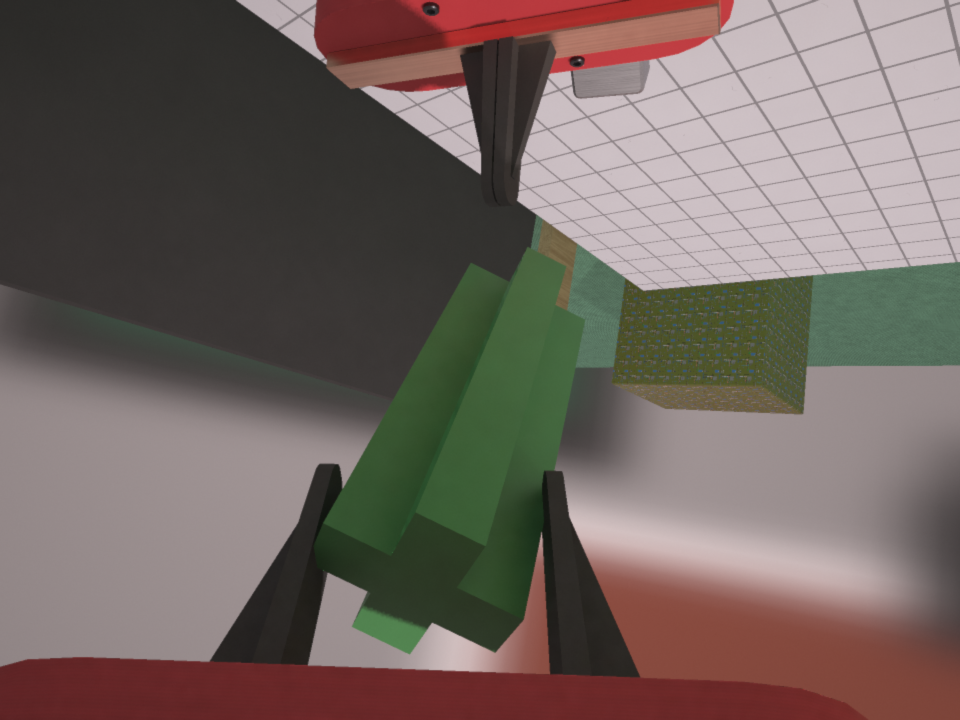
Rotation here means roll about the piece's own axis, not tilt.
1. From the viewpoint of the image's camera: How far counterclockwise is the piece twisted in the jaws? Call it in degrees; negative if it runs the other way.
-22

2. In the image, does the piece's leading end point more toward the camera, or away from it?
away

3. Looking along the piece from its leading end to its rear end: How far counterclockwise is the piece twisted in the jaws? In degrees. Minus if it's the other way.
22

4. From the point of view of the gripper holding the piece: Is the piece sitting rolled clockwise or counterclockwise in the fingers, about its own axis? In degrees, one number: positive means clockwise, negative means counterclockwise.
22

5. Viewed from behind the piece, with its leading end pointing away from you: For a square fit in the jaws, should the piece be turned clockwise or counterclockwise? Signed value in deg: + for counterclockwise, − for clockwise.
22
